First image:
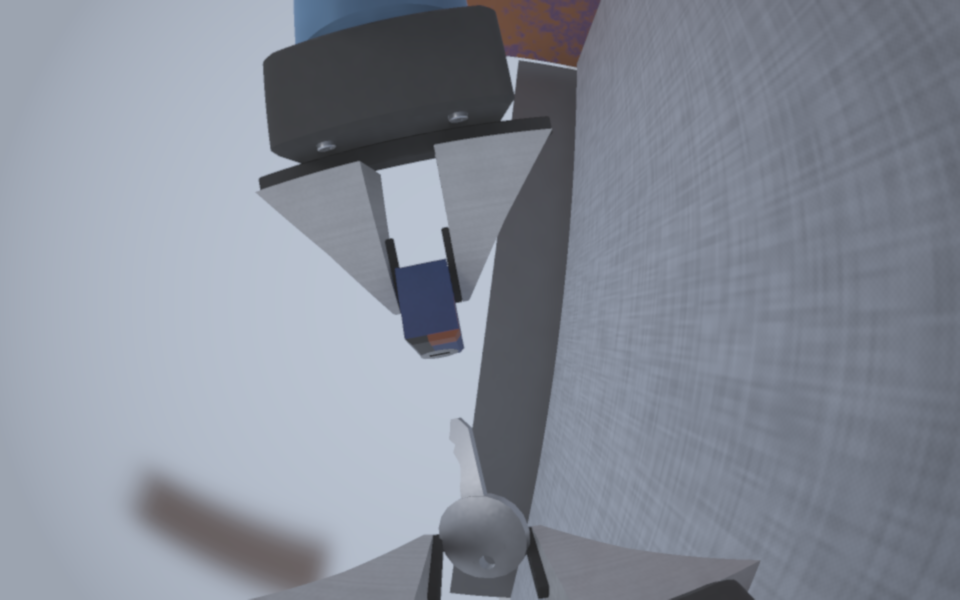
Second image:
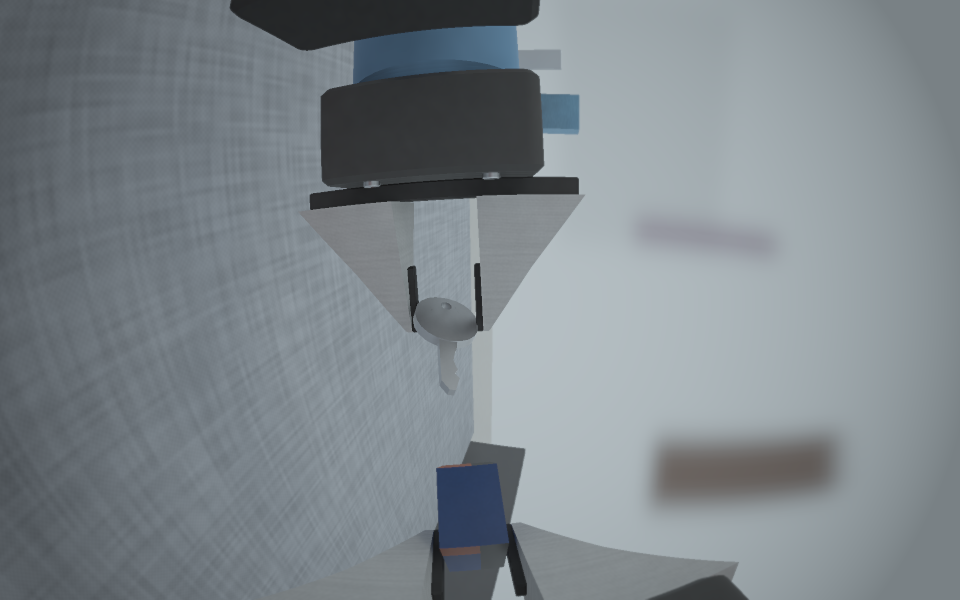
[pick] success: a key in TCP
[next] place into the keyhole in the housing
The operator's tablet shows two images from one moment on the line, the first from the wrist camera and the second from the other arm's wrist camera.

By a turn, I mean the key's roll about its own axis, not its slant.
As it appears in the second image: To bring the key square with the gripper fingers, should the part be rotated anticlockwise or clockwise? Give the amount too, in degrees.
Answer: 22° anticlockwise
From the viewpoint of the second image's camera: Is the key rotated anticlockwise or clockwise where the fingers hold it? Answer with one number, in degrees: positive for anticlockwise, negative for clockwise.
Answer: -22
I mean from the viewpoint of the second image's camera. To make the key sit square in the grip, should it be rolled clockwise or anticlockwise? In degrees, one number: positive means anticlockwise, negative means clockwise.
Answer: +22
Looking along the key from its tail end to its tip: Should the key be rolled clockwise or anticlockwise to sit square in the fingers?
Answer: clockwise
